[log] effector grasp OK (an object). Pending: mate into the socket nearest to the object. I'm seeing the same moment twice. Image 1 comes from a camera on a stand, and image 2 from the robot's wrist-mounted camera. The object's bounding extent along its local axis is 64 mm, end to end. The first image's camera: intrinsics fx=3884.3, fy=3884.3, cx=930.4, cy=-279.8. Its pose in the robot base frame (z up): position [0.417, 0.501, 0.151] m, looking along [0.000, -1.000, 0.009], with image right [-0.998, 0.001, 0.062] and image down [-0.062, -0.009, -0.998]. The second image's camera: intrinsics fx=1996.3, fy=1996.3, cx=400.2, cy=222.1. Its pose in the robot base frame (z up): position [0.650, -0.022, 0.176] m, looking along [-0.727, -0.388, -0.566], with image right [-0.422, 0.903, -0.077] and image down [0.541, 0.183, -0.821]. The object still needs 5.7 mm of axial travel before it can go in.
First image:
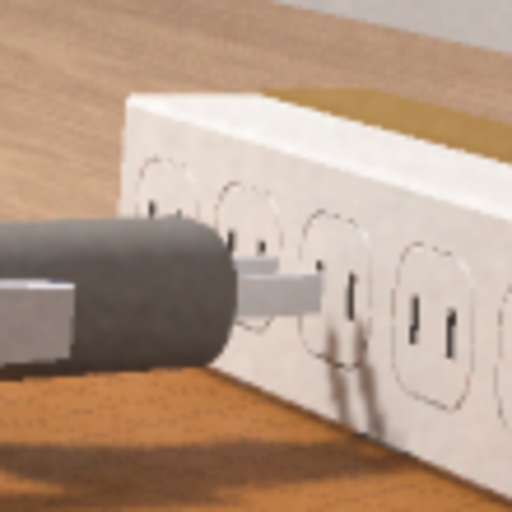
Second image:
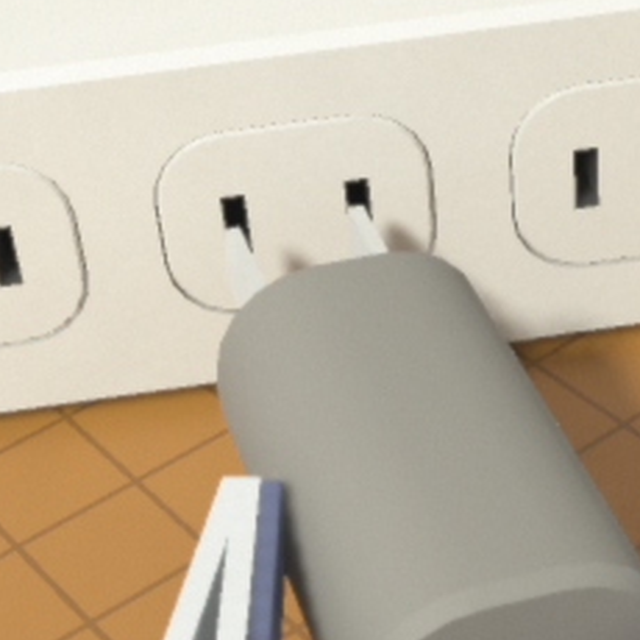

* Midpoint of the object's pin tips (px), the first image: [299, 284]
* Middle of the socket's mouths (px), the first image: [334, 290]
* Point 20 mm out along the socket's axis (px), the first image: [214, 293]
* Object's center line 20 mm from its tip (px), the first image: [189, 290]
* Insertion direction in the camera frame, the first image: [0.84, 0.06, 0.53]
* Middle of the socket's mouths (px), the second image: [298, 217]
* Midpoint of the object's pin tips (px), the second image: [294, 242]
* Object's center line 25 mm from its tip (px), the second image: [367, 388]
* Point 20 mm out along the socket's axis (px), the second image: [315, 334]
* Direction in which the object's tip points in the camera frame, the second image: [-0.31, -0.52, 0.80]
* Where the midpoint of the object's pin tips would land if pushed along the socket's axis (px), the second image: [289, 210]
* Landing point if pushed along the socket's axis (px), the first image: [332, 283]

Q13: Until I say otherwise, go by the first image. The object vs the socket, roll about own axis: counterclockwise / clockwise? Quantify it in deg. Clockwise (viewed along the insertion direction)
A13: Clockwise, 4 degrees

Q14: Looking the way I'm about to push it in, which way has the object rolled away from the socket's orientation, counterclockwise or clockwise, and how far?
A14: Clockwise, 4°.

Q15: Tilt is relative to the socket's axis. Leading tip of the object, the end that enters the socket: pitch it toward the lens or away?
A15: Toward the lens

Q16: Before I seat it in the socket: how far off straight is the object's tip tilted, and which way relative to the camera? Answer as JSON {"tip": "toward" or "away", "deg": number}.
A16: {"tip": "away", "deg": 11}

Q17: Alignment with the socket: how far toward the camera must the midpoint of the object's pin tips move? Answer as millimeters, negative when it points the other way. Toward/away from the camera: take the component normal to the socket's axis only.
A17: +0.6

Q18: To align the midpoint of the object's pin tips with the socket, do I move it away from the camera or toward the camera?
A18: Toward

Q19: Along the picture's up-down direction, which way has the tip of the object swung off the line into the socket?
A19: Upward

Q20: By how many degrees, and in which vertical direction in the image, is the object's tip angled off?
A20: 2° up
